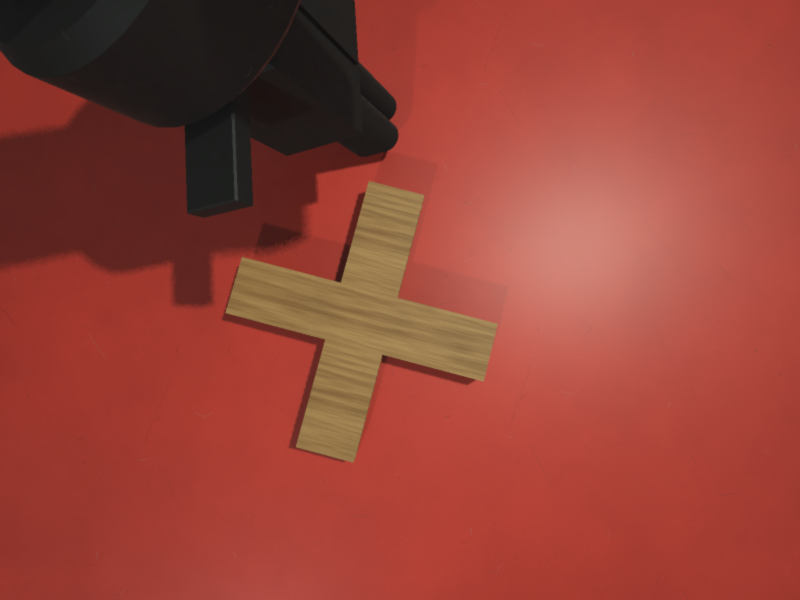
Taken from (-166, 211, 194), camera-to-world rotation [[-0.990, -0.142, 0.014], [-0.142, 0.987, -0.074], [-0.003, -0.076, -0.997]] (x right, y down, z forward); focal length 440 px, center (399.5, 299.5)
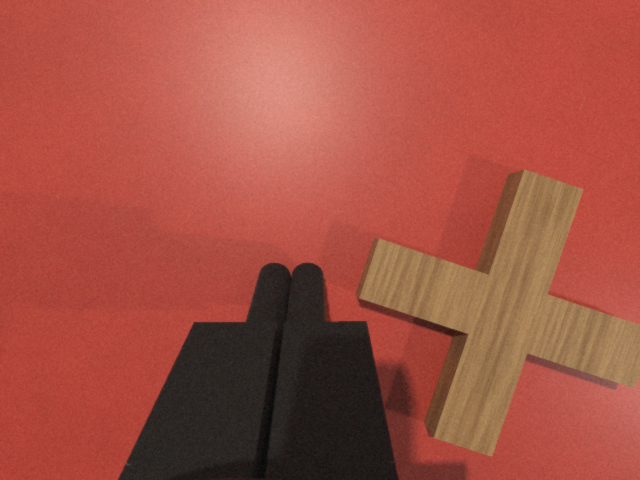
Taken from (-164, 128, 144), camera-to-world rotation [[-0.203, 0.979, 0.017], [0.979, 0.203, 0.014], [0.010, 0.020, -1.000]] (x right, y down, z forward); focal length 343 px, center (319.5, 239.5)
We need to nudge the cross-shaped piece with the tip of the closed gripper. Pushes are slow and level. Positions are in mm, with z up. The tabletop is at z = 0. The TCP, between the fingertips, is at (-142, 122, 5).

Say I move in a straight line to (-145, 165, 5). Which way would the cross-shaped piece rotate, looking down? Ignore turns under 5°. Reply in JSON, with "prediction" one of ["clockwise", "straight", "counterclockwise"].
{"prediction": "straight"}

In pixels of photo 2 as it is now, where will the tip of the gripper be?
(397, 298)

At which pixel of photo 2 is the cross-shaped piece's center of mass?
(500, 310)

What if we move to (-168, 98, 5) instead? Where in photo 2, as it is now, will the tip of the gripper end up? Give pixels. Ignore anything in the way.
(246, 209)
